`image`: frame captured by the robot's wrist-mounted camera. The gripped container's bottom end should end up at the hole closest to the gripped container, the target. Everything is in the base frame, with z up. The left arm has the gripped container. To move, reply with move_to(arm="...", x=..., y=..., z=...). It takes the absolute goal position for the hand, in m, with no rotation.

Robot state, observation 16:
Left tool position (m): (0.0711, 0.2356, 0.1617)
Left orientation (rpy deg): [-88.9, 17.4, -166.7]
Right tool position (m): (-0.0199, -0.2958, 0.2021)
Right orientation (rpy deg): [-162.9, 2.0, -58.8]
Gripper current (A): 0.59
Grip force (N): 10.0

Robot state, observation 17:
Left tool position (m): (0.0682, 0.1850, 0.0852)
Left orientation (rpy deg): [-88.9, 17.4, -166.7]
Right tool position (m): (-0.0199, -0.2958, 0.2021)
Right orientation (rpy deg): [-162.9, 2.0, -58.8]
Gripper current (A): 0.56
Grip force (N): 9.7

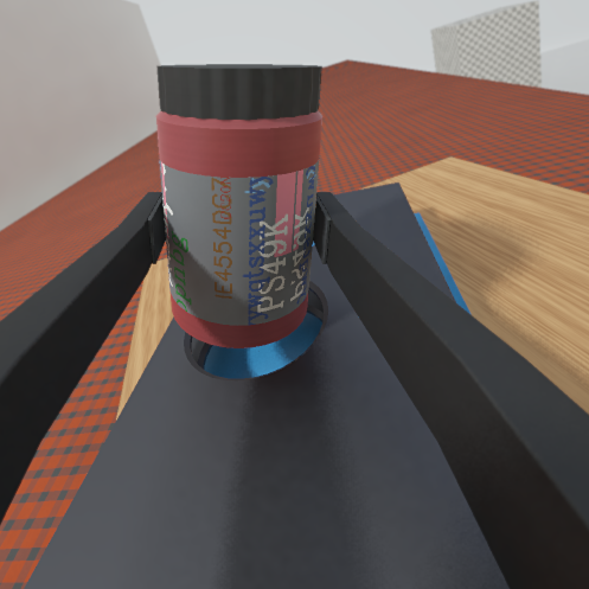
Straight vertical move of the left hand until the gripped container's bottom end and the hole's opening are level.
move_to(arm="left", x=0.0682, y=0.1850, z=0.0770)
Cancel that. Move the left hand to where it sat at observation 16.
move_to(arm="left", x=0.0711, y=0.2356, z=0.1617)
